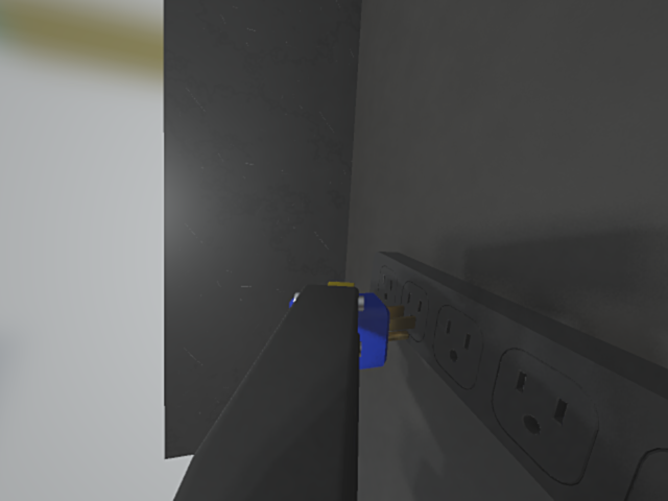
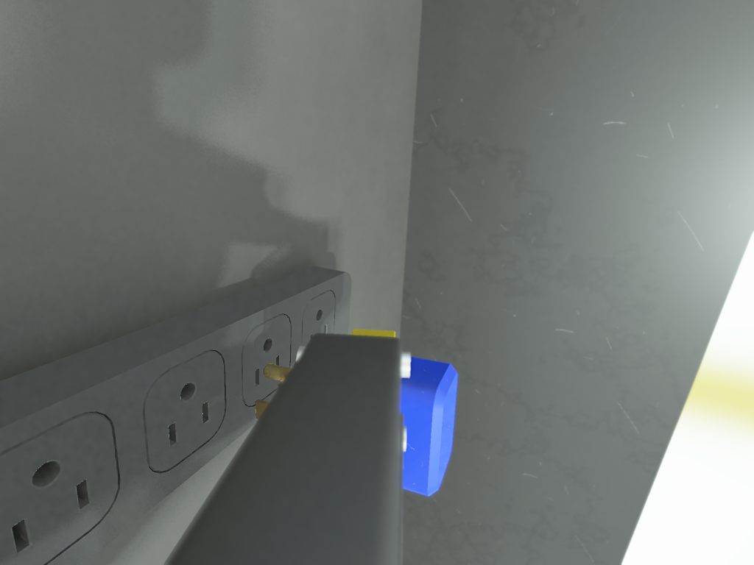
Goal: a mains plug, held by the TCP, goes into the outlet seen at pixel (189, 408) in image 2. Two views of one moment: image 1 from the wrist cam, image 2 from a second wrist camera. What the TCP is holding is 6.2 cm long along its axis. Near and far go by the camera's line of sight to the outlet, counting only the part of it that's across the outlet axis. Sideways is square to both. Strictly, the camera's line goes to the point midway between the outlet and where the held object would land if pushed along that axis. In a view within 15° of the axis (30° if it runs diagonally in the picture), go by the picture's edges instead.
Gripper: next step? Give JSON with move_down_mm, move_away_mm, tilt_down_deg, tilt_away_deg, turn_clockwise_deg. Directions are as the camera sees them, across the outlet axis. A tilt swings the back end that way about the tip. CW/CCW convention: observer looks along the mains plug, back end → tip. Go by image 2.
{"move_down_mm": 14.3, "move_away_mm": -16.2, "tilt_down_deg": 4, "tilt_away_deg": 1, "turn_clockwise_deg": -2}
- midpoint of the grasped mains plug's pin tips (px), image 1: (408, 324)
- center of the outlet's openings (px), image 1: (454, 344)
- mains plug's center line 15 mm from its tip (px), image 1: (382, 327)
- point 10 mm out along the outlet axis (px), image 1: (436, 345)
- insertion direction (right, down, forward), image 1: [0.96, 0.03, 0.27]
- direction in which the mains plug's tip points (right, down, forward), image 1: [0.97, -0.03, 0.23]
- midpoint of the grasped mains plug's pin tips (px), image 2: (267, 386)
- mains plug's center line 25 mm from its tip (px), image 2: (332, 401)
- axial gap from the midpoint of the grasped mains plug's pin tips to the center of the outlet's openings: 12.3 mm
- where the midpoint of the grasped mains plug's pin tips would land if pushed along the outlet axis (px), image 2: (238, 376)
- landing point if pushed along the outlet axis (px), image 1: (428, 323)

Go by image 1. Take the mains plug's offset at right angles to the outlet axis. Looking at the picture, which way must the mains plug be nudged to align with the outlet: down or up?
Down

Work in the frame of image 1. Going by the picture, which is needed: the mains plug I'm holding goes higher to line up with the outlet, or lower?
lower

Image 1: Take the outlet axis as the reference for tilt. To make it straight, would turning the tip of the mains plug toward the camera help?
No

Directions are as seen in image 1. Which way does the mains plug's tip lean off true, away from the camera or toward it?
Toward
